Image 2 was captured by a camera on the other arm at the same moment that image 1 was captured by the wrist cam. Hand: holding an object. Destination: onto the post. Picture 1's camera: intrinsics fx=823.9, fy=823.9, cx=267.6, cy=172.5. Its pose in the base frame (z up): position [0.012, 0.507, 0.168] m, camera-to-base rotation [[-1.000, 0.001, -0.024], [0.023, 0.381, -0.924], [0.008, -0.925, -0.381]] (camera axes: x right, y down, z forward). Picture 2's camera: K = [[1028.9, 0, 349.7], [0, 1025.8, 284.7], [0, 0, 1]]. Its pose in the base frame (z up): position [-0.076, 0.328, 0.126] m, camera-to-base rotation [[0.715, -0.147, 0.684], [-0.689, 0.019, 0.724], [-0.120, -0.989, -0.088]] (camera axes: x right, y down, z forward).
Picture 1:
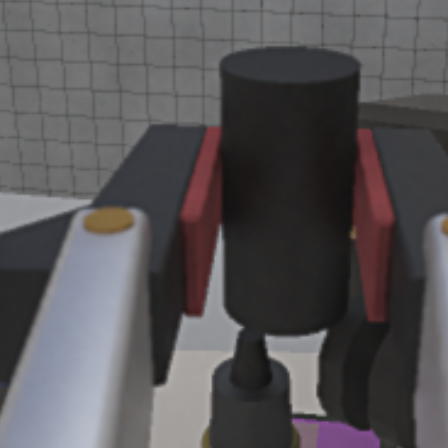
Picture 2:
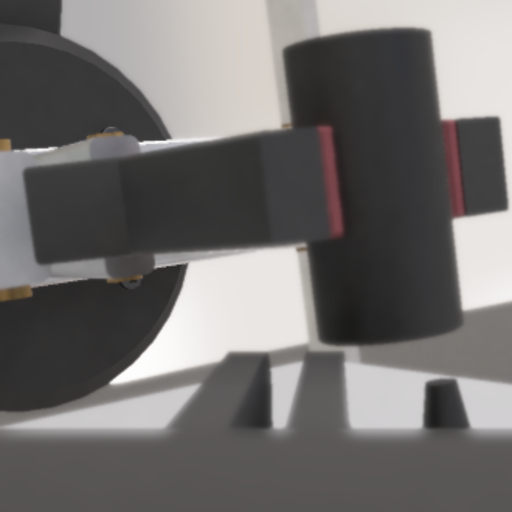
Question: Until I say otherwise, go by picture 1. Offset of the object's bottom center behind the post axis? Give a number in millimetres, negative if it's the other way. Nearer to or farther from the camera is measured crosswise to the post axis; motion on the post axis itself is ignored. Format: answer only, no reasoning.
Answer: -2
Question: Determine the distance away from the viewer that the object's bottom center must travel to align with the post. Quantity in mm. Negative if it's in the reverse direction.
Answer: 2
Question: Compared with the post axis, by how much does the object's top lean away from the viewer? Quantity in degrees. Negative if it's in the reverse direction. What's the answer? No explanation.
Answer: 0
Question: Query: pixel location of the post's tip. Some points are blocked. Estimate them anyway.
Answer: [251, 334]
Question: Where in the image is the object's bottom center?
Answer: [285, 303]
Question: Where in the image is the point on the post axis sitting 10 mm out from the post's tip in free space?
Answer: [251, 271]
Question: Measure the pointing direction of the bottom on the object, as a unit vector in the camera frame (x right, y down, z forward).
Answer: [-0.01, 0.92, 0.38]
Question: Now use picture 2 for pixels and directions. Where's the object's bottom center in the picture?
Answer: [391, 333]
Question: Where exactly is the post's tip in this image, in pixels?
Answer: [440, 381]
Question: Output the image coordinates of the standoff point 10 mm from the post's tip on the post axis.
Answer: [431, 297]
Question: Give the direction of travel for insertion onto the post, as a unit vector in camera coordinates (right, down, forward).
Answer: [0.12, 0.99, 0.09]
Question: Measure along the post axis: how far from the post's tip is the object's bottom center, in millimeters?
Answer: 7 mm
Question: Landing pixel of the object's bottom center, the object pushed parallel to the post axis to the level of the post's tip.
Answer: [397, 388]
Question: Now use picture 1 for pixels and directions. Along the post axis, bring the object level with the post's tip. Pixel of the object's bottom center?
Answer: [284, 344]
